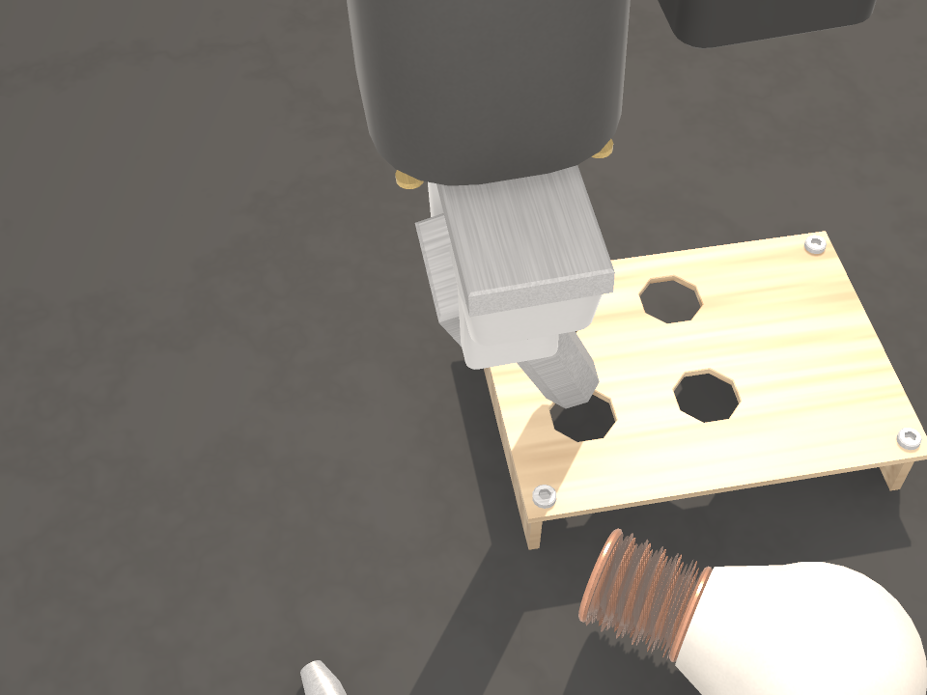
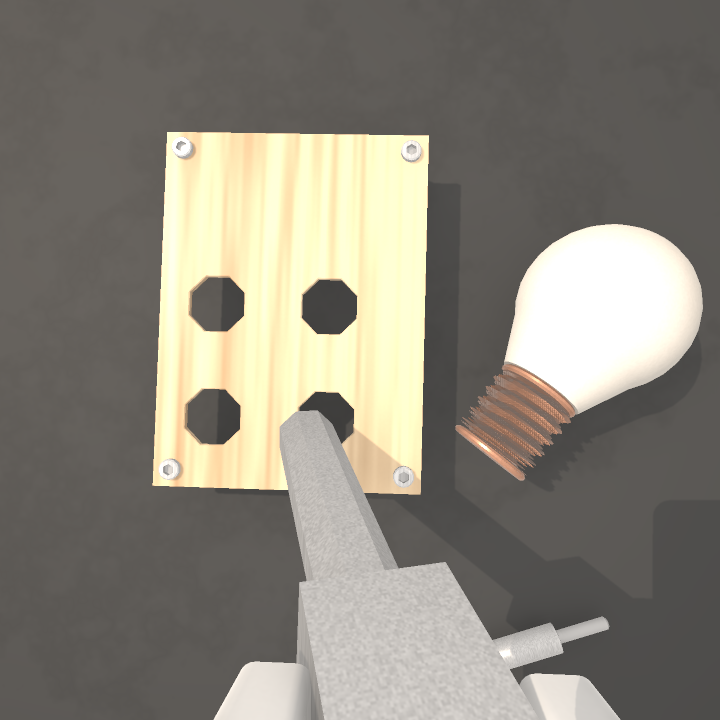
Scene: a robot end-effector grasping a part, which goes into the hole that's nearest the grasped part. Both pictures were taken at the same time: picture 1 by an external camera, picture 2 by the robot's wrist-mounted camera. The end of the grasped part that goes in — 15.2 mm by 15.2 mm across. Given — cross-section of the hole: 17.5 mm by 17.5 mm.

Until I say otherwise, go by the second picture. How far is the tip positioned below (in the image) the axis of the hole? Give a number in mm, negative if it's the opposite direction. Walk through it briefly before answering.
Tip at [305, 433], hole at [325, 420]
Gap along the axis ≈ 9.8 mm
Pushed straight in, it lands at [309, 429]
Its miss has a component of 9.6 px toward the bottom of the picture
Scale that way ≈ 3.21 px/mm
Offset = 9.6 / 3.21 = 3.0 mm
Answer: 3.0
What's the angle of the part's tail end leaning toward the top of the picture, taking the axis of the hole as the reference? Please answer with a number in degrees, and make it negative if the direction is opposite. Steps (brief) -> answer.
Tip at [305, 433]
50 mm back along its center line: [343, 550]
If it were straight, that would be at [268, 466]
The difference has a component of 90.5 px toward the bottom of the picture
At about 5.3 px/mm, that's 90.5 / 5.3 = 17.1 mm
Its tail end leans asin(17.1 / 50) = 20° that way, so its tip points toward the top of the picture
Answer: -20
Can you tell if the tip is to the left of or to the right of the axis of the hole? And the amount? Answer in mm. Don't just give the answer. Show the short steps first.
Tip at [305, 433], hole at [325, 420]
Gap along the axis ≈ 9.8 mm
Pushed straight in, it lands at [309, 429]
Its miss has a component of 15.8 px left
Scale that way ≈ 3.19 px/mm
Offset = 15.8 / 3.19 = 5.0 mm
Answer: Left, 5.0 mm
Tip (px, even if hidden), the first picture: [570, 380]
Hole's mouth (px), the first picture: [582, 413]
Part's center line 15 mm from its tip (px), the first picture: [559, 365]
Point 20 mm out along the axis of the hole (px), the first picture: [588, 370]
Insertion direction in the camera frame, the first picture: [-0.01, 0.62, 0.79]
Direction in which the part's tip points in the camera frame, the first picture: [0.27, 0.29, 0.92]
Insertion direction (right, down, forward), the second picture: [0.02, 0.03, 1.00]
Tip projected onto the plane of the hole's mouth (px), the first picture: [567, 401]
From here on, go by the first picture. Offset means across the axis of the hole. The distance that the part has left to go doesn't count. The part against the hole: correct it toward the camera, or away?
toward the camera
